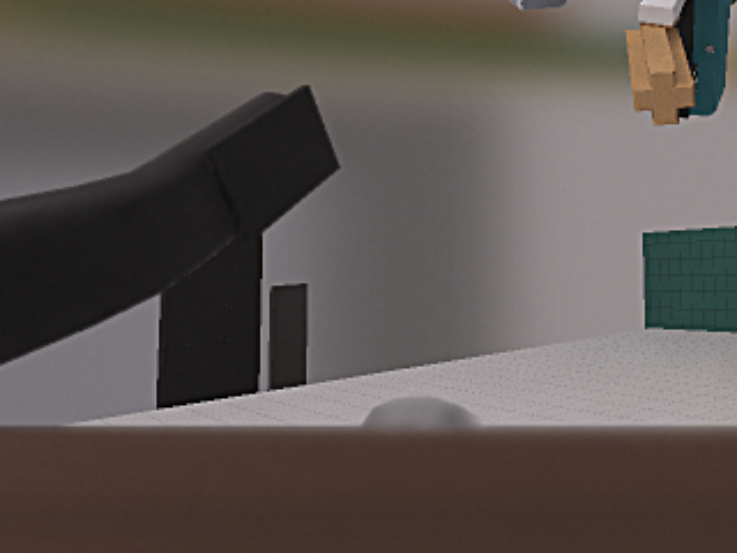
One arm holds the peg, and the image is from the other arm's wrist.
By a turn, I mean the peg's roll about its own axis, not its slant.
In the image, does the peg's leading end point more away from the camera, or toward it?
toward

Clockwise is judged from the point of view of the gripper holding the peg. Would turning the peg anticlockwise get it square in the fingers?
yes
